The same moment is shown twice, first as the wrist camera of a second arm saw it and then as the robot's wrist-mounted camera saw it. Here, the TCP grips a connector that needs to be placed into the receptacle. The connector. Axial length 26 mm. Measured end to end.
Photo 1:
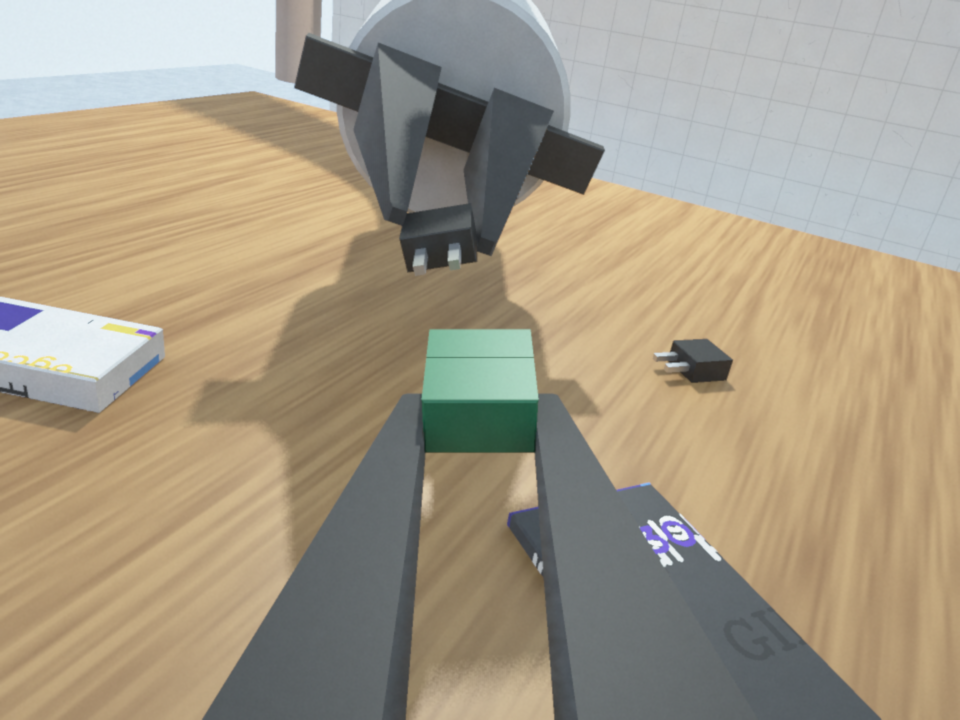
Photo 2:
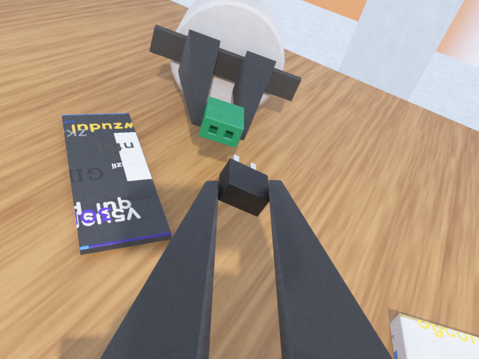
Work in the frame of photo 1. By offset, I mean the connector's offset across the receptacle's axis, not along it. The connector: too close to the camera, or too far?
Too close

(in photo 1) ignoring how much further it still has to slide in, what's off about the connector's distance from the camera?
it's too close

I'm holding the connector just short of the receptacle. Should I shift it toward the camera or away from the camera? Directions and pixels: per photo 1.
I should shift it away from the camera.

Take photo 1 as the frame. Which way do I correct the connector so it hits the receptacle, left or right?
right
